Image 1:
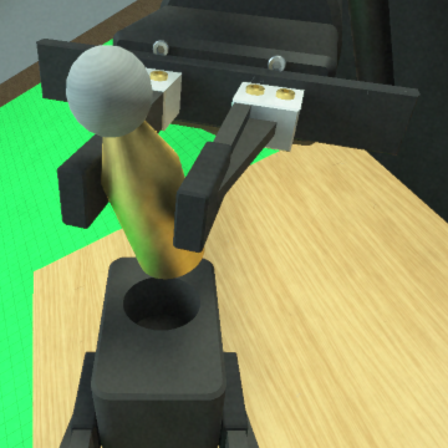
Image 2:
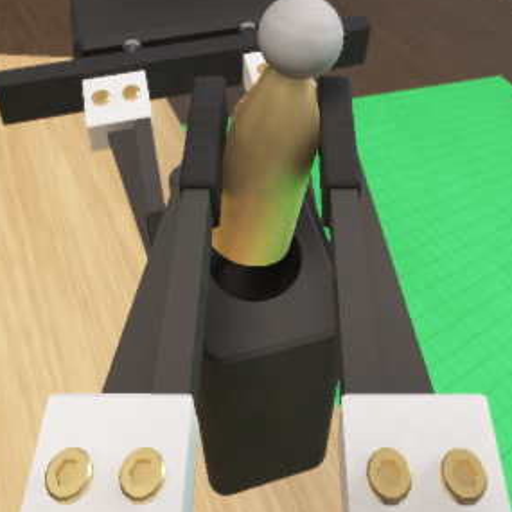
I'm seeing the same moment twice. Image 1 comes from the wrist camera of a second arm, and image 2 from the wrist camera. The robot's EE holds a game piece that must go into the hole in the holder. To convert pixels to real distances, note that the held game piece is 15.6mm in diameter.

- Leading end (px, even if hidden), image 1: (172, 253)
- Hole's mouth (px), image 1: (161, 301)
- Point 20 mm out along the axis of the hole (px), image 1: (161, 234)
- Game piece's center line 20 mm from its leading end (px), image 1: (147, 188)
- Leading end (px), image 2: (247, 235)
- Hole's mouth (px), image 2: (254, 256)
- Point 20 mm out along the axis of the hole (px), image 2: (256, 190)
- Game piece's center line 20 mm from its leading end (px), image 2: (271, 144)
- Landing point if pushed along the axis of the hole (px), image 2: (247, 274)
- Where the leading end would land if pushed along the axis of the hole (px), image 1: (171, 292)
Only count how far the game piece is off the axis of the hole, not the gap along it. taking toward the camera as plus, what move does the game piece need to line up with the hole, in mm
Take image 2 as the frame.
-3.9 mm
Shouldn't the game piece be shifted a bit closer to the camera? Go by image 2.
No
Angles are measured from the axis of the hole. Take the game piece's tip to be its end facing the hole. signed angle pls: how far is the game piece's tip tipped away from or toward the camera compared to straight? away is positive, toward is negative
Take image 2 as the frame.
-14°
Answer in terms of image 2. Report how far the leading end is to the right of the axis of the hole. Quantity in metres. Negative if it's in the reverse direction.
-0.0015
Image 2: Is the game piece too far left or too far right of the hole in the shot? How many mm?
Left, 1.5 mm
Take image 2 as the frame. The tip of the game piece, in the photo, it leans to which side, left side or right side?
left
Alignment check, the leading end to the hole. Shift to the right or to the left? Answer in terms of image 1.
Left
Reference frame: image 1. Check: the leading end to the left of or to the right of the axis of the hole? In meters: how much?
Right, 0.0024 m
